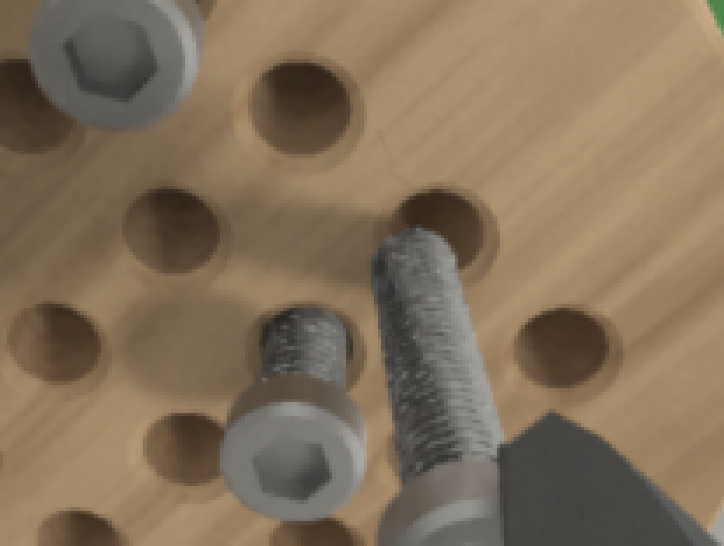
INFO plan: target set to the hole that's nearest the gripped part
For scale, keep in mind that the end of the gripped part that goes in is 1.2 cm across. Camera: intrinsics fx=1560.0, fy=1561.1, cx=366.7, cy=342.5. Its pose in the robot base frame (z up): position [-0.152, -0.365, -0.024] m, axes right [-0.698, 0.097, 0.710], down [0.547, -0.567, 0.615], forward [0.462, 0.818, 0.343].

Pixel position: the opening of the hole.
(435, 240)

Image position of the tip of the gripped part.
(412, 266)

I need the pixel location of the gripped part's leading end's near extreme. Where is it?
(411, 227)

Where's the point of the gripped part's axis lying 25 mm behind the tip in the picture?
(429, 348)

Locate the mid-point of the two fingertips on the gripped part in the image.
(464, 534)

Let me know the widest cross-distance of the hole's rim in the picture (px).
99

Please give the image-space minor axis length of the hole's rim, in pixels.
88

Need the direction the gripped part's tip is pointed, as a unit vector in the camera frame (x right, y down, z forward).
[-0.06, -0.44, 0.89]

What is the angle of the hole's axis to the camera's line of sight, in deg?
27

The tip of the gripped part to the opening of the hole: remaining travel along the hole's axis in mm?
1.7 mm

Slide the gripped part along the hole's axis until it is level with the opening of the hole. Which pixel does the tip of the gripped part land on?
(412, 260)

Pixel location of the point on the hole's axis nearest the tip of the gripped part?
(435, 246)

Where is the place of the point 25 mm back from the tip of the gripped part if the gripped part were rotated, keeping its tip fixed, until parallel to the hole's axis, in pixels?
(412, 361)

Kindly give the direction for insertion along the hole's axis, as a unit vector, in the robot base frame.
[0.10, 1.00, 0.00]

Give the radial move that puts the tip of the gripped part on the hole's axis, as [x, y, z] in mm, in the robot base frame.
[-4.4, 0.4, 0.0]

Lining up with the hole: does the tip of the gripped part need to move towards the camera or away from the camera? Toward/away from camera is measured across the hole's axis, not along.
towards

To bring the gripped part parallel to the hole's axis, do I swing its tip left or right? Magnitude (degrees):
5° right

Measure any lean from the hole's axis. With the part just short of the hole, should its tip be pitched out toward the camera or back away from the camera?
Out toward the camera
